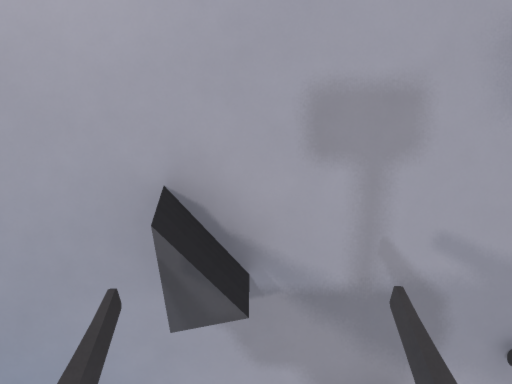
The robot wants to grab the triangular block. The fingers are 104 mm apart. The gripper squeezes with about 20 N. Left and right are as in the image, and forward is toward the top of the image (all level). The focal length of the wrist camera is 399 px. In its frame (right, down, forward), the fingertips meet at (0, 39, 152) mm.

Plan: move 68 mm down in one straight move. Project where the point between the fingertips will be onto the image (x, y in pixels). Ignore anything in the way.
(254, 191)

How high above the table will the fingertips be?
-5 mm

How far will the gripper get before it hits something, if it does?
About 64 mm
